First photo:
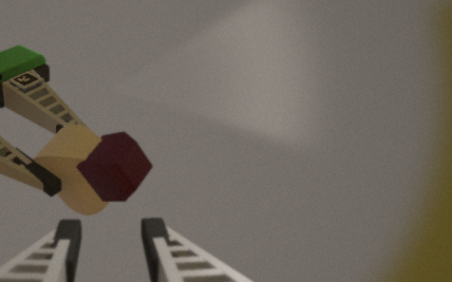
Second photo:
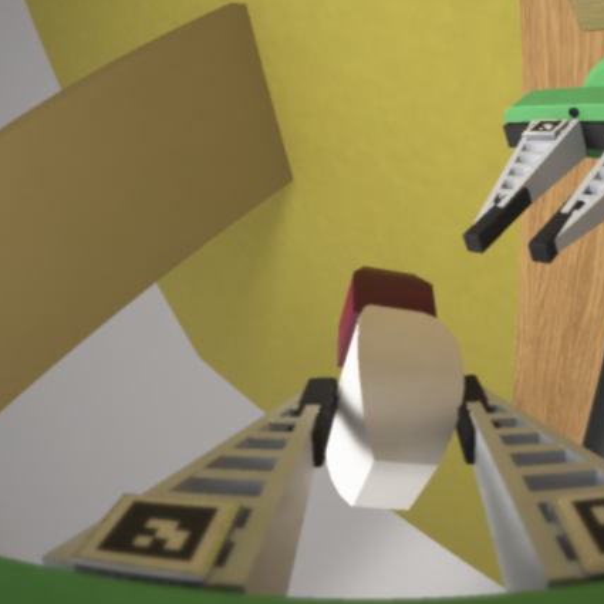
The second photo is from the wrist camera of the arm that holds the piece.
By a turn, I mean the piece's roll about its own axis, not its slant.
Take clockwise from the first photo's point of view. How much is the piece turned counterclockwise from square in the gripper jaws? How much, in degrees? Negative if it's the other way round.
15.1
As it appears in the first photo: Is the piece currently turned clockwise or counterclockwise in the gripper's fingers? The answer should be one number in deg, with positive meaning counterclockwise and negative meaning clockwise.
15.1
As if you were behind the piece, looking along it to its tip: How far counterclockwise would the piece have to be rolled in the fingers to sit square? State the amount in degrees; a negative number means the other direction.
15.1
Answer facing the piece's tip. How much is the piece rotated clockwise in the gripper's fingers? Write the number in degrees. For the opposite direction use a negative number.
-15.1
